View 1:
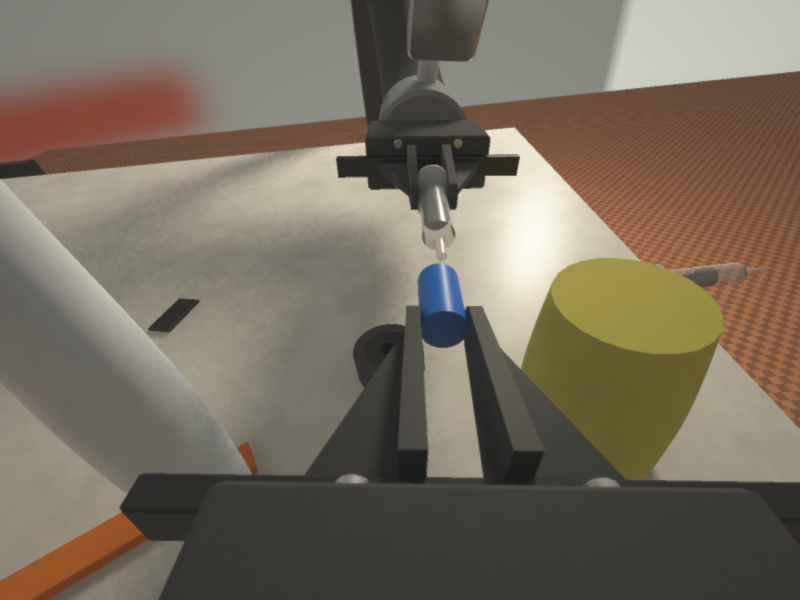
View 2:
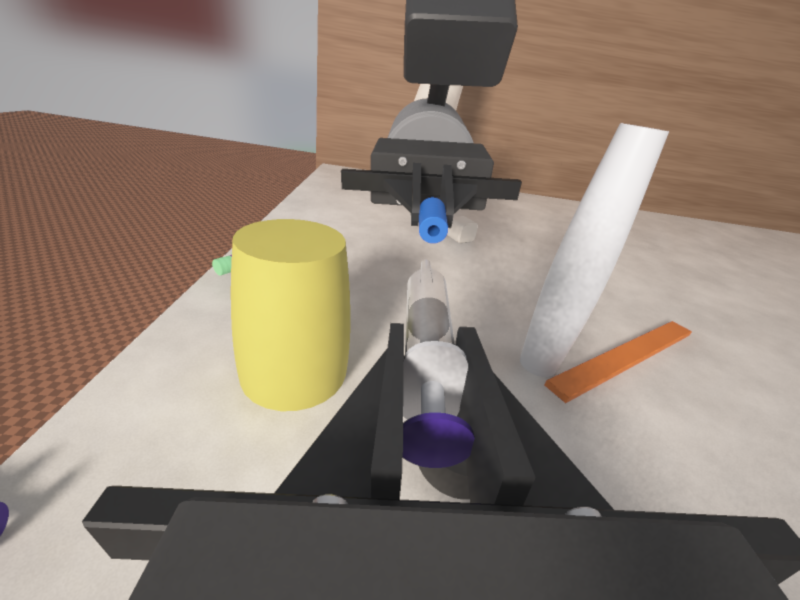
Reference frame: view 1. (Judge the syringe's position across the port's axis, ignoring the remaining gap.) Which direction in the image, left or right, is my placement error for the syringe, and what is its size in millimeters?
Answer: Right, 2.6 mm
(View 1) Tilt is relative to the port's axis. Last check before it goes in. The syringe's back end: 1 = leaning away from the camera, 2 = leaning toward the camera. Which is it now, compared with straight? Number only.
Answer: 2
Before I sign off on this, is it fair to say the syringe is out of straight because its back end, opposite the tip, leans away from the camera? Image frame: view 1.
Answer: No
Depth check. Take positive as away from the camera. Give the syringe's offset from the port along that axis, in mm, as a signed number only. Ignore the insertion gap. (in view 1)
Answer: +4.4
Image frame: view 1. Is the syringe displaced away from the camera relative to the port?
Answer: Yes
